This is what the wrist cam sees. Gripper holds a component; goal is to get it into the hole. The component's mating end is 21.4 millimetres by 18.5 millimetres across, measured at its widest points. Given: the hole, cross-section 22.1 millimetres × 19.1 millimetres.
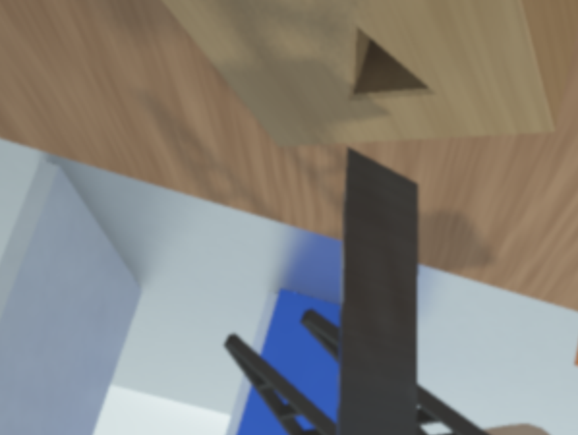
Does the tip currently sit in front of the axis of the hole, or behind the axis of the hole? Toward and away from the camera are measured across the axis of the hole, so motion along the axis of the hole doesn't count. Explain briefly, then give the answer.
Tip at [369, 177], hole at [379, 74]
Gap along the axis ≈ 23.5 mm
Pushed straight in, it lands at [392, 98]
Its miss has a component of 17.2 px away from the viewer
Scale that way ≈ 2.81 px/mm
Offset = 17.2 / 2.81 = 6.1 mm
So: behind

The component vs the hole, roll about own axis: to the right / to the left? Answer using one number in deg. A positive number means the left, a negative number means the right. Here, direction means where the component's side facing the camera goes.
-2

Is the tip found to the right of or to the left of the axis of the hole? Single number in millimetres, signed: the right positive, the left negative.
4.5

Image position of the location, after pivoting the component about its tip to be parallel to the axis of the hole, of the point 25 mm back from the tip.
[344, 266]

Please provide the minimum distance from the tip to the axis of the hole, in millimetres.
7.6 mm
